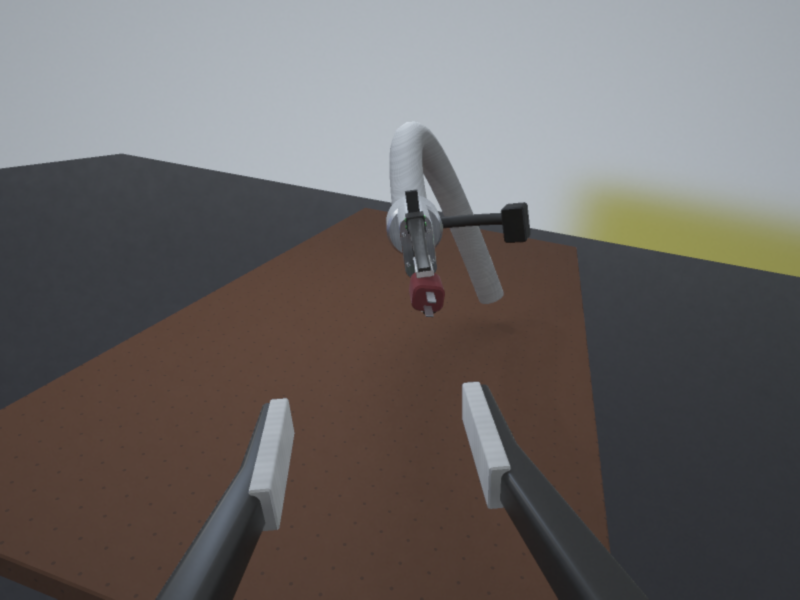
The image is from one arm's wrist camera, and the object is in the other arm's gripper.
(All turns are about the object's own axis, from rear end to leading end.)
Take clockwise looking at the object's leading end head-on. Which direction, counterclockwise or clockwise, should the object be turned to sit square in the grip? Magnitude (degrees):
14.6 degrees counterclockwise
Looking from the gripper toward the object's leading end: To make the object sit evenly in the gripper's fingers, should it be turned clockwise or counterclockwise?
clockwise
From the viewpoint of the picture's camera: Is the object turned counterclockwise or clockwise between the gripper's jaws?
clockwise
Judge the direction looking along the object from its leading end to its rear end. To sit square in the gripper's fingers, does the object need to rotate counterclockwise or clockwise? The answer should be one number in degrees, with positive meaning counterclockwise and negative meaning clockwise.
14.6
